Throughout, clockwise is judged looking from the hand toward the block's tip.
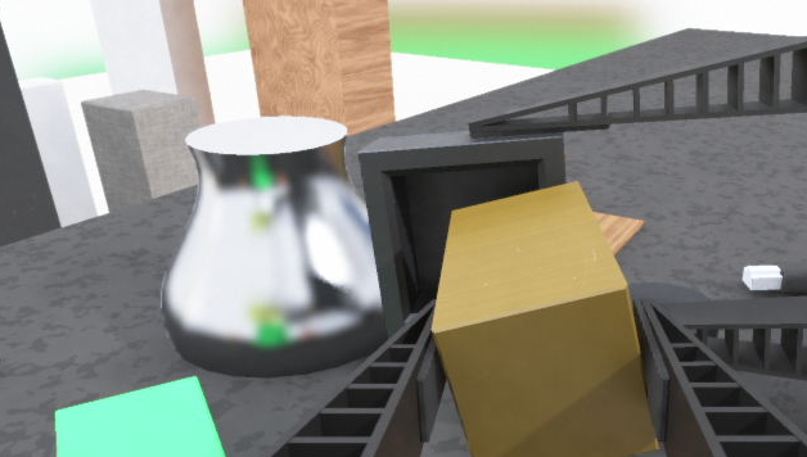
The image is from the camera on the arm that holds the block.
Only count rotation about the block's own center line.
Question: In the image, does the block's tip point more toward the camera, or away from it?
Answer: Away
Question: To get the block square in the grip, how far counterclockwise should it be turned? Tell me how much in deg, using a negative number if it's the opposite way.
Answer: -12
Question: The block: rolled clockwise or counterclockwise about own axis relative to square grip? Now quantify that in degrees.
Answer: 12° counterclockwise
